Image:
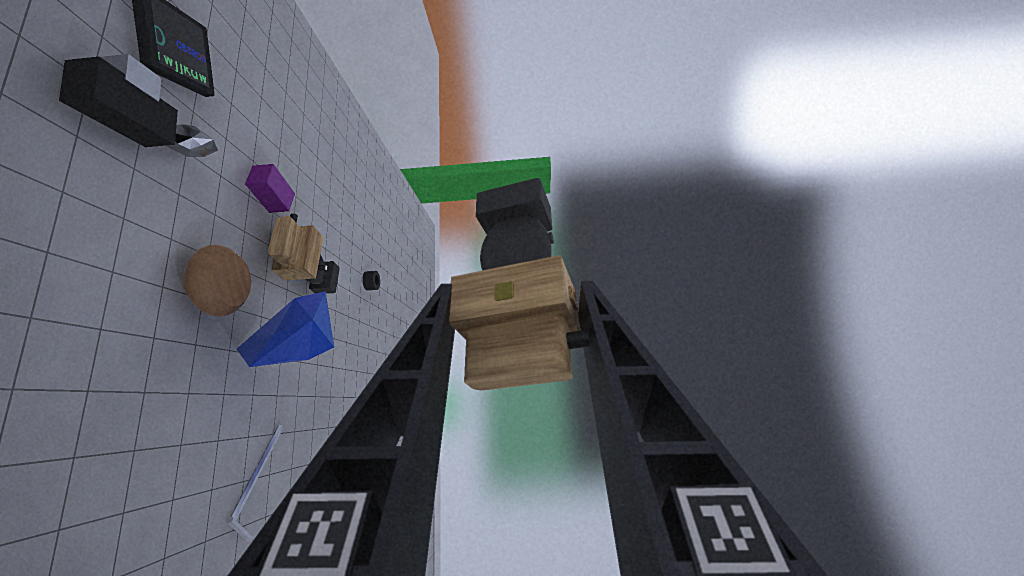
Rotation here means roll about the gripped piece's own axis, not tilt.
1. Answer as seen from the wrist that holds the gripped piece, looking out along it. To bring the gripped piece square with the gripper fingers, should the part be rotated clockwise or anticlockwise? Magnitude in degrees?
17° clockwise
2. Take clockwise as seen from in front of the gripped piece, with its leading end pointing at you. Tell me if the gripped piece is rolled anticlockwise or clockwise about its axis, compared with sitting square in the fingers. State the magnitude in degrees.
17° clockwise
